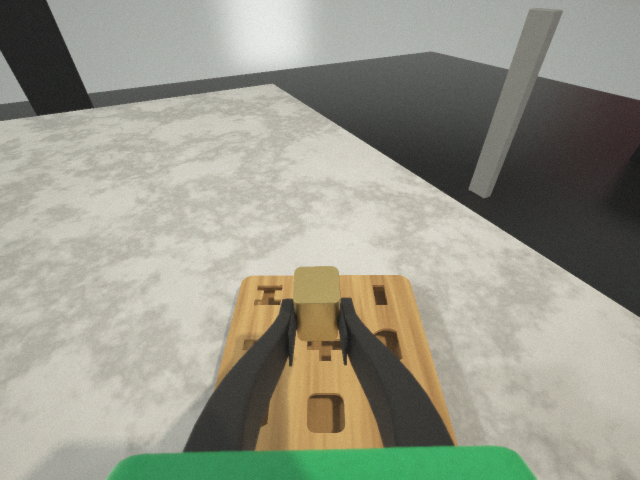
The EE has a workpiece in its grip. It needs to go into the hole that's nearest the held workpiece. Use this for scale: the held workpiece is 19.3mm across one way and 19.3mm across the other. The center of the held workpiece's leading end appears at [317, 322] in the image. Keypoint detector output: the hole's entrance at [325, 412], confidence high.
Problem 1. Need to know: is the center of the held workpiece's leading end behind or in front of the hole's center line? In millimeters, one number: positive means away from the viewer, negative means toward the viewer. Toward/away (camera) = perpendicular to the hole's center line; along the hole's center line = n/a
+14.4
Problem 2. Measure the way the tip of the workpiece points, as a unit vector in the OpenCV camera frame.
[0.00, 0.70, 0.72]
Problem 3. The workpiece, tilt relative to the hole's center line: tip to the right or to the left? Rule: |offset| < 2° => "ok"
ok
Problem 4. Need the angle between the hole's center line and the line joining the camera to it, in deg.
22
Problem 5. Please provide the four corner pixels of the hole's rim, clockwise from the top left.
[307, 393], [343, 393], [345, 432], [306, 432]
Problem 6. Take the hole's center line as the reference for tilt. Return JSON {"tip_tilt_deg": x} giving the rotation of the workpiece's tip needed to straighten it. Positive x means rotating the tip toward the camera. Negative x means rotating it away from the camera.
{"tip_tilt_deg": 6}
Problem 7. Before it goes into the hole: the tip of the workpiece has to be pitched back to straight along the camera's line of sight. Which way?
Toward the lens
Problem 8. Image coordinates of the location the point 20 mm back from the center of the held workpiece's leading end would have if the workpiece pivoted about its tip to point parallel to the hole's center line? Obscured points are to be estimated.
[317, 295]
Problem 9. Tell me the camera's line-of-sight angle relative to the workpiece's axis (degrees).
30
